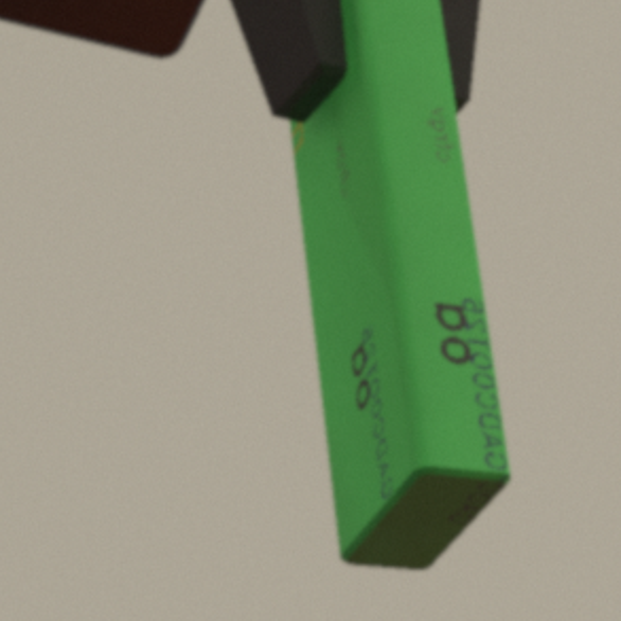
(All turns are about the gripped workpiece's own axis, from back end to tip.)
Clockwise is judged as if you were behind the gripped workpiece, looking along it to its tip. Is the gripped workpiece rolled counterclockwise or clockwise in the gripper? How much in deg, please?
8° clockwise
